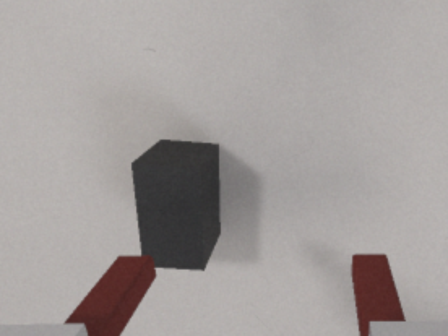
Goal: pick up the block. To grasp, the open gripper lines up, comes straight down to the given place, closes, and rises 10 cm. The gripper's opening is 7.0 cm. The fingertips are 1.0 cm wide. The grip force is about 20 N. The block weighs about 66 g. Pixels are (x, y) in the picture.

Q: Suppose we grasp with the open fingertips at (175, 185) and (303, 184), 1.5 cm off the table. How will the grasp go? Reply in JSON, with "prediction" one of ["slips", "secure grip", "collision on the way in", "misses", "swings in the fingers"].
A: {"prediction": "collision on the way in"}
